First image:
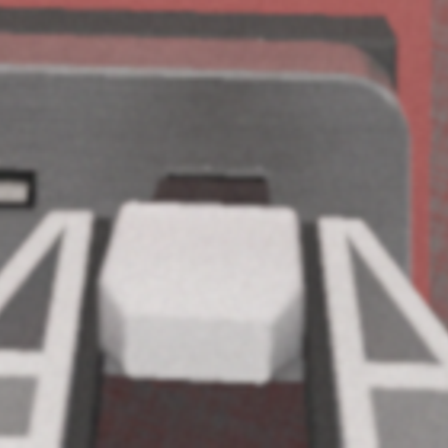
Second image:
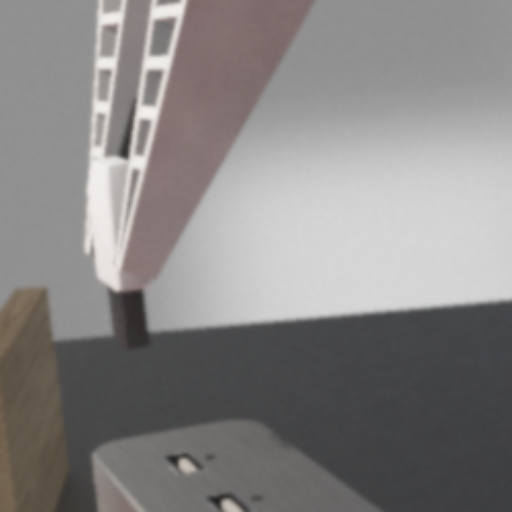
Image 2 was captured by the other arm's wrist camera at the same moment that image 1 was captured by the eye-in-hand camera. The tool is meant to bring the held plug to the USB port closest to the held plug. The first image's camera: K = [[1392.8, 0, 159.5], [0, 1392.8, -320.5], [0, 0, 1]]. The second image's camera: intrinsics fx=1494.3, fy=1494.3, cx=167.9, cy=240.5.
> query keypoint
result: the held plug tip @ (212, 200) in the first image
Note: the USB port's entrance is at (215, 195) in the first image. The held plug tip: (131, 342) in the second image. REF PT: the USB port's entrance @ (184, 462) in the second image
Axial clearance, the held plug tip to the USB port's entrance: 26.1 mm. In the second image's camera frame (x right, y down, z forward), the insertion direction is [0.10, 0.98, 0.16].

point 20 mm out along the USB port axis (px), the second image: (174, 365)
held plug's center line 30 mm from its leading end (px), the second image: (114, 190)

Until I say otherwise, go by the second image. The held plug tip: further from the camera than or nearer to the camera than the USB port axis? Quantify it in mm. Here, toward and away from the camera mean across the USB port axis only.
nearer, 2.1 mm

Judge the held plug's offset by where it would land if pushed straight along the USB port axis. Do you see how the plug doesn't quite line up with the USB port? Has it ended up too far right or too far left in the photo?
It's ended up too far left.

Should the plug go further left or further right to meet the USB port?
right
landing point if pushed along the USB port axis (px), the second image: (145, 470)
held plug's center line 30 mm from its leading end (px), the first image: (200, 318)
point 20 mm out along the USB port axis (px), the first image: (213, 257)
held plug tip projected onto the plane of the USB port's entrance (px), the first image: (215, 129)
